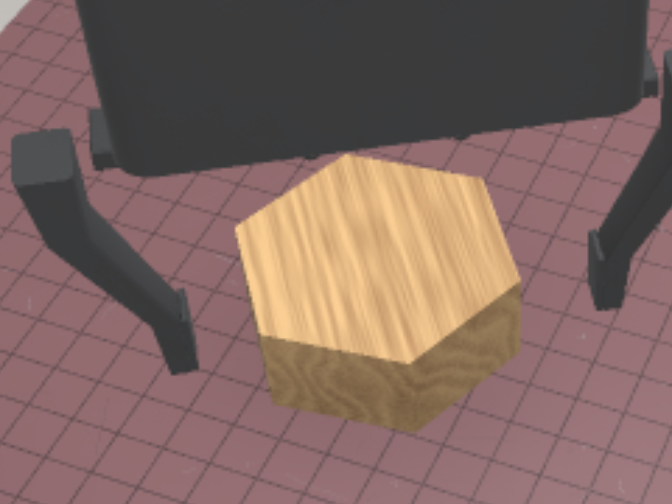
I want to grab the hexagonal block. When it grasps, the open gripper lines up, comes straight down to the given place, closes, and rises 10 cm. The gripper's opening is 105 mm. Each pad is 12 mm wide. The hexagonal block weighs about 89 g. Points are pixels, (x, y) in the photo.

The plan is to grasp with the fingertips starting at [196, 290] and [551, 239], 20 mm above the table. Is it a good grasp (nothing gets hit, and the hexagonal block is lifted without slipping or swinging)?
Yes
